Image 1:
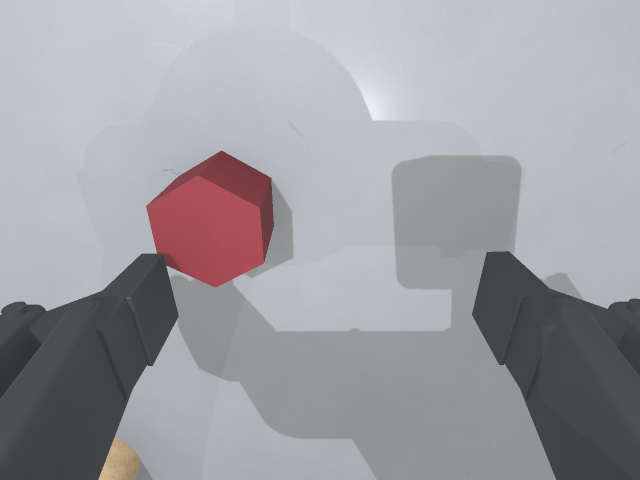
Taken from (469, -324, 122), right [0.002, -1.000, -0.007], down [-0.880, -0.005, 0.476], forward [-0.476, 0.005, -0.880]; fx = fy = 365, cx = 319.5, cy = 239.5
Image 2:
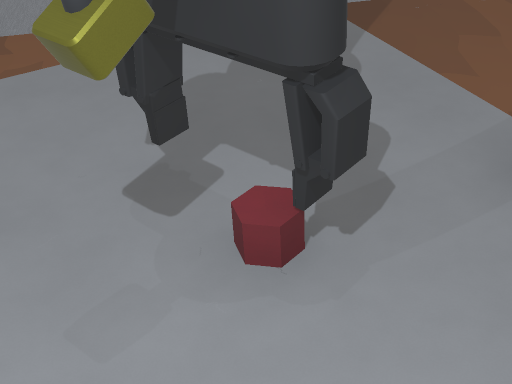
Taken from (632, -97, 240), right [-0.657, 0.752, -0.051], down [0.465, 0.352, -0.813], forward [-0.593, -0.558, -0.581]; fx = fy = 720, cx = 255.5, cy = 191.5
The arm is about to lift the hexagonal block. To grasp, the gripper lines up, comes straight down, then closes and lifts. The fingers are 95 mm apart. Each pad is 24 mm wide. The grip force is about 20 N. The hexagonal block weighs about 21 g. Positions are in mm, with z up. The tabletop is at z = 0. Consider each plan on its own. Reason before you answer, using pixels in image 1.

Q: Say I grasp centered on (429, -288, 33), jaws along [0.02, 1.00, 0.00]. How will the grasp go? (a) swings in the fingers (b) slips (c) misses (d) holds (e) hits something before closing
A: Open fingertips: (6, 208) and (364, 218)
Their height above the table: 33 mm
Way in: clear.
Between the pads: nothing. They close 7 mm short of it.
Answer: c

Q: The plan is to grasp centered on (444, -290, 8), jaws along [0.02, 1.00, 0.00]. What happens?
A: Open fingertips: (56, 131) and (365, 140)
Their height above the table: 8 mm
Way in: clear.
The fingers overlap it by 18 mm from their tips.
They meet a corner or a slope.
That's too steep for friction to hold.
Answer: It slips out as the fingers close.

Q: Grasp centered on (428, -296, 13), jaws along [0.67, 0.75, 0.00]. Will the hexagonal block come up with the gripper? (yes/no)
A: Open fingertips: (91, 81) and (341, 274)
Their height above the table: 13 mm
Way in: clear.
The fingers overlap it by 13 mm from their tips.
Width at the pads: 34 mm
Once gripped, the pads press on it about 10° from head-on.
Weight: about 21 g
Center of mass: (218, 217), 9 mm horizontally from the middle of where it's gripped
The pads can hold that.
Answer: yes

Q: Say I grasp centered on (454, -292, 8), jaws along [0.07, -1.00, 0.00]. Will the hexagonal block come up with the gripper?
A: Open fingertips: (56, 112) and (375, 88)
Their height above the table: 8 mm
Way in: clear.
Between the pads: nothing. They close 5 mm to the side of it.
Answer: No
